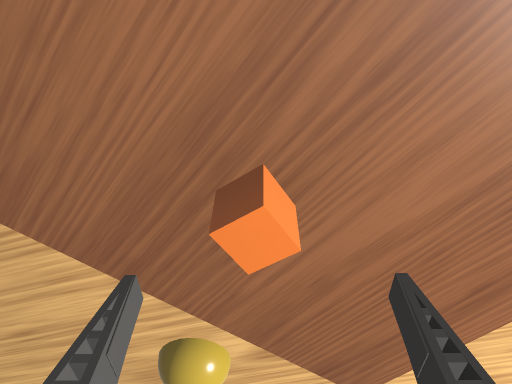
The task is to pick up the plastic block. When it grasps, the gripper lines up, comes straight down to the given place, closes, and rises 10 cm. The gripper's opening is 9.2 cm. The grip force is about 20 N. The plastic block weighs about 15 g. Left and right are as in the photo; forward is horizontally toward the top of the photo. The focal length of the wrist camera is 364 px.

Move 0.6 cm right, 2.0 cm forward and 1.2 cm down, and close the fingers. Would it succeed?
Yes

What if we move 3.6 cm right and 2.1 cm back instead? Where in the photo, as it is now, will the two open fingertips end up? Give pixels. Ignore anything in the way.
(239, 322) and (471, 321)

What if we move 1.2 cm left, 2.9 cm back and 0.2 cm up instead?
(121, 337) and (346, 337)
